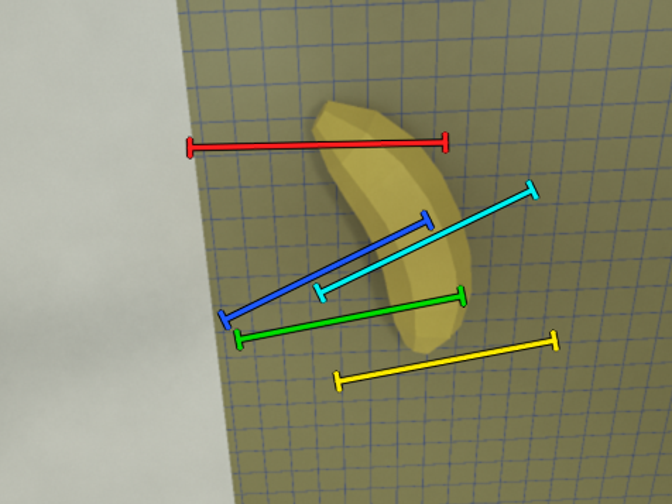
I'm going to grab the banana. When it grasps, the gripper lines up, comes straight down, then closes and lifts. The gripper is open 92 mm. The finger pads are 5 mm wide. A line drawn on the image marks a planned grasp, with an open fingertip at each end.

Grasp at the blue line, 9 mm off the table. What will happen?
A finger hits the banana on the way in.
